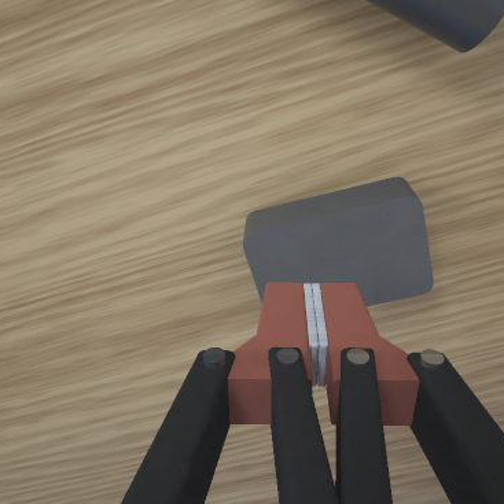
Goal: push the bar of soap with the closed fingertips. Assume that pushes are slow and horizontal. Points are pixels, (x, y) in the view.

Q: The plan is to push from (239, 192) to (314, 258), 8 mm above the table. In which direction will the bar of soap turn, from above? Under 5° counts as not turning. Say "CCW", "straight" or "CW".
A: CCW
